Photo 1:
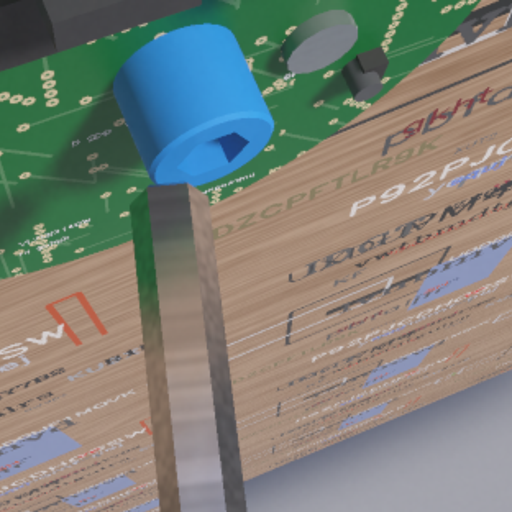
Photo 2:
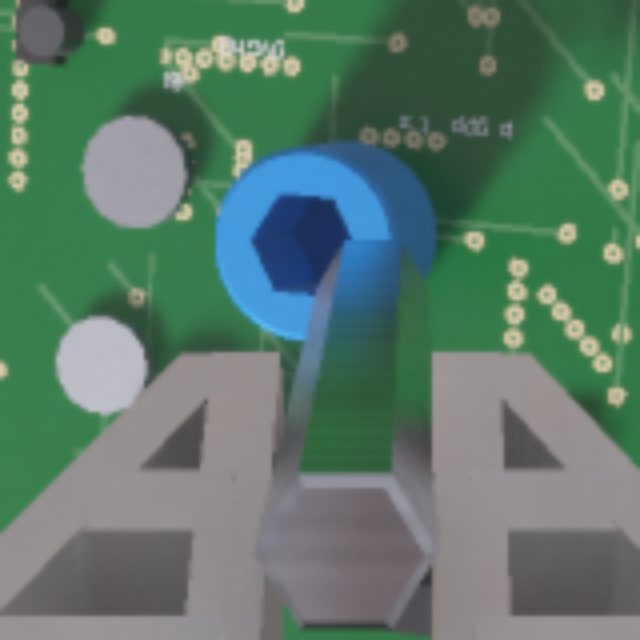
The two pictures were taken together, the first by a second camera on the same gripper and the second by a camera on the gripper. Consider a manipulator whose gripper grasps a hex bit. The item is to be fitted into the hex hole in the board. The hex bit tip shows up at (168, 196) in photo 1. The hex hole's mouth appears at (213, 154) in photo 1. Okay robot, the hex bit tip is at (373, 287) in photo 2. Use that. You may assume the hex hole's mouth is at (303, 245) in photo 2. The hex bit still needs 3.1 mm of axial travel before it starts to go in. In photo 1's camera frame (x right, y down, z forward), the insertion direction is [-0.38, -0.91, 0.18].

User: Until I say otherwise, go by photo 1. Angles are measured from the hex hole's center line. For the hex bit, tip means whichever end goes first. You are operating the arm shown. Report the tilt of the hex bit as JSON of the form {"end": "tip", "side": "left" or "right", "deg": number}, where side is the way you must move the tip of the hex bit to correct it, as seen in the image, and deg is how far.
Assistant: {"end": "tip", "side": "left", "deg": 15}

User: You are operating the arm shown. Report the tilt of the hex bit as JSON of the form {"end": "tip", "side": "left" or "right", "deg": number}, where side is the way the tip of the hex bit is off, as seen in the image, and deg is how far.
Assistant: {"end": "tip", "side": "right", "deg": 15}

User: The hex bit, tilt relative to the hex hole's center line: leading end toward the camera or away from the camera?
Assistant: away

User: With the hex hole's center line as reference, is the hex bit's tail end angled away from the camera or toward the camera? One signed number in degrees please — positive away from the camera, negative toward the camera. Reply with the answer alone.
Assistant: -6

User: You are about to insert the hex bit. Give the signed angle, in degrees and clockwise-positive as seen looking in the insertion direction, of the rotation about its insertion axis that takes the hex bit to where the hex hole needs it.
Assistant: +4°

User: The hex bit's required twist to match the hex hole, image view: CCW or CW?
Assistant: CW

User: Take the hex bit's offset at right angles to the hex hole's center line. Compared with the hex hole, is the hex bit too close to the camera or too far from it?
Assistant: Too close

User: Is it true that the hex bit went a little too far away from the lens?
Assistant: No

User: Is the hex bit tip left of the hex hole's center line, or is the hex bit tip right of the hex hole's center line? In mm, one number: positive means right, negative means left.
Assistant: -5.2

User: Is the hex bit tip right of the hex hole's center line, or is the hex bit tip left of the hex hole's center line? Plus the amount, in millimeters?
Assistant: left, 5.2 mm
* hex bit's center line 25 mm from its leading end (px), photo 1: (199, 475)
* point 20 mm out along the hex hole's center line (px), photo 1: (300, 351)
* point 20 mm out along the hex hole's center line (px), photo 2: (189, 274)
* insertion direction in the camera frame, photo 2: [0.28, -0.19, 0.94]
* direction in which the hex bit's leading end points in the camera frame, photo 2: [0.00, -0.26, 0.97]
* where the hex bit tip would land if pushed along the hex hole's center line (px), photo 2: (387, 283)
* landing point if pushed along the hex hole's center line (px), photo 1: (155, 166)

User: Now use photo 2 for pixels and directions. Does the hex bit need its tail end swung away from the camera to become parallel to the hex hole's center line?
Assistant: yes

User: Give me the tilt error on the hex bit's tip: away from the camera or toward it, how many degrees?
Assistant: Away from the camera, 14°
